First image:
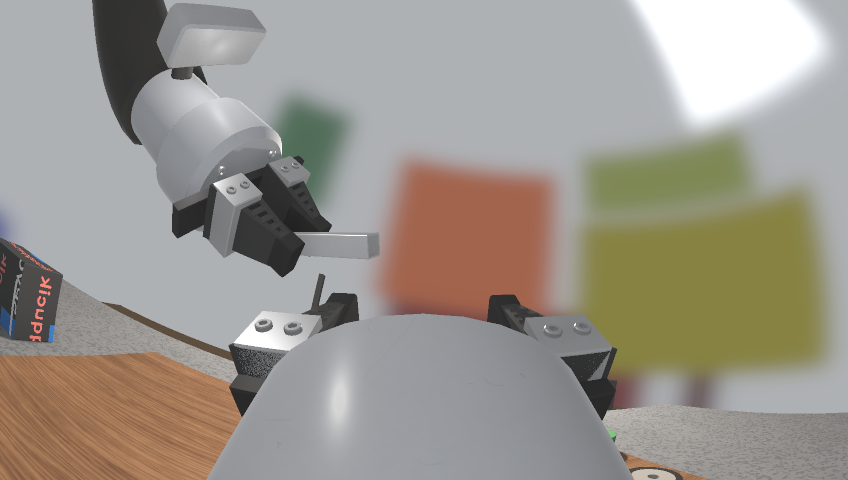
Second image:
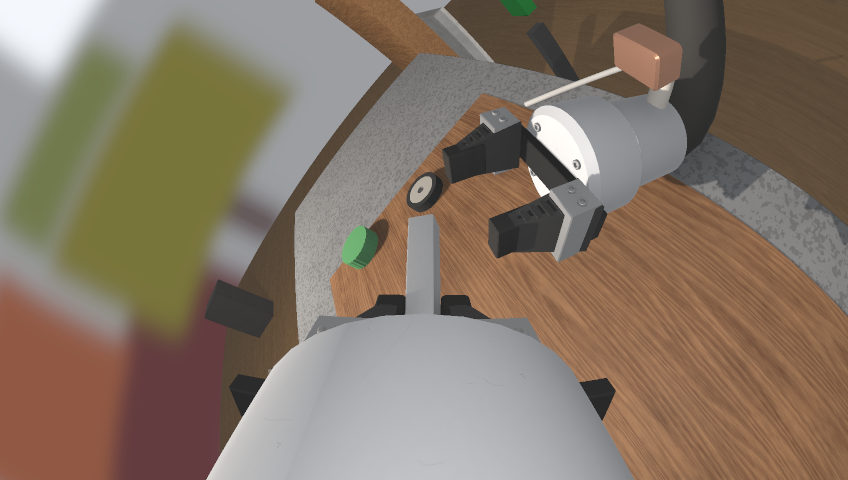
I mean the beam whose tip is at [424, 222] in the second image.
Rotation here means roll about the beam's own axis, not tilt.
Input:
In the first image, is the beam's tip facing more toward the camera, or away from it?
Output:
toward
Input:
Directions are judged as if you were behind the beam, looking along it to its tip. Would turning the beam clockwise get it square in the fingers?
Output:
yes
